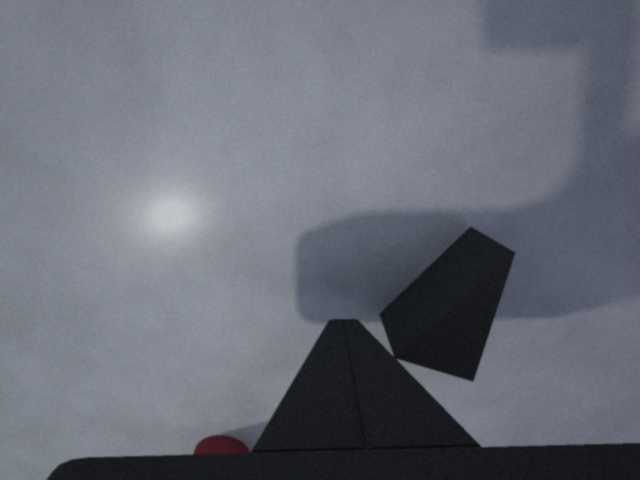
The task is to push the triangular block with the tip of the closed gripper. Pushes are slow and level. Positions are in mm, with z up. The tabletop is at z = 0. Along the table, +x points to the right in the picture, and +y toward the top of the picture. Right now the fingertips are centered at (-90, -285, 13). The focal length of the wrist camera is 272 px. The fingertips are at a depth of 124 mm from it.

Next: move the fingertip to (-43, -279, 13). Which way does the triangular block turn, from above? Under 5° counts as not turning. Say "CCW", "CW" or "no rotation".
CCW

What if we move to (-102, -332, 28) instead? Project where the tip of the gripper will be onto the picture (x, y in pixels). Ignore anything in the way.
(315, 424)

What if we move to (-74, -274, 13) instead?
(379, 300)

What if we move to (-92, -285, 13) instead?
(338, 321)

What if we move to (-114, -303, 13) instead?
(290, 353)
